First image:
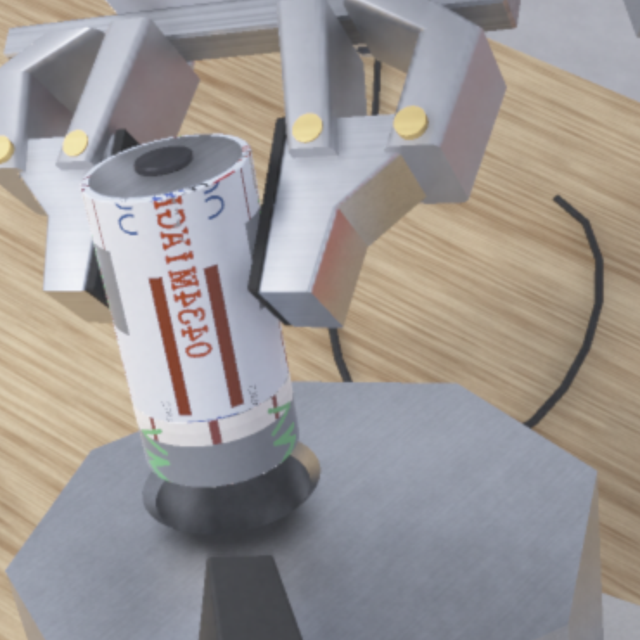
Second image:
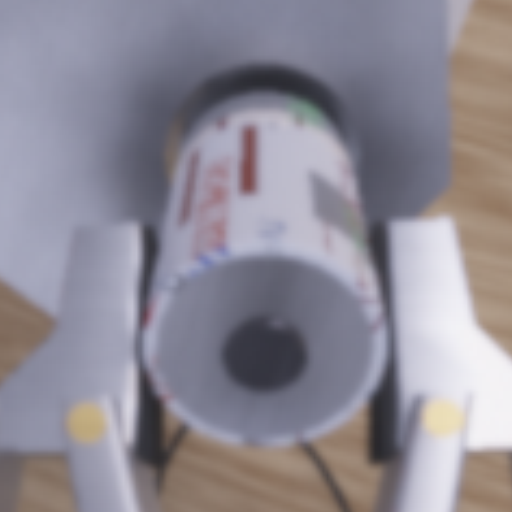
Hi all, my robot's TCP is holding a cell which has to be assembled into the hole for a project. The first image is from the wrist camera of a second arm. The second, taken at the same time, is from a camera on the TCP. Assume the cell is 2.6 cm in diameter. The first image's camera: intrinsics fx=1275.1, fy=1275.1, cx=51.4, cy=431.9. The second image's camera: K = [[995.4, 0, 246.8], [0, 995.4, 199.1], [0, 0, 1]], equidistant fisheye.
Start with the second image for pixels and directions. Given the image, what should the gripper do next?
It's lined up and straight, so push it straight in.
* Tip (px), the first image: (222, 444)
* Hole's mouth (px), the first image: (230, 480)
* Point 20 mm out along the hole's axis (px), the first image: (208, 380)
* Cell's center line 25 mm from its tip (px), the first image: (195, 313)
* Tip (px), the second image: (263, 174)
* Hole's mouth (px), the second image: (262, 156)
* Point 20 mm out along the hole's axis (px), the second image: (263, 207)
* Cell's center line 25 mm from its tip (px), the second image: (264, 247)
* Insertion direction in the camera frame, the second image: [0.01, -0.40, 0.92]
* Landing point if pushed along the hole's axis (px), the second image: (263, 157)
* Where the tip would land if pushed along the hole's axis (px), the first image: (229, 479)
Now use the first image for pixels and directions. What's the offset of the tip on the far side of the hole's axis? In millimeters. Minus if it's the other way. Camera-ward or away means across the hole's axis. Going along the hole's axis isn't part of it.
0
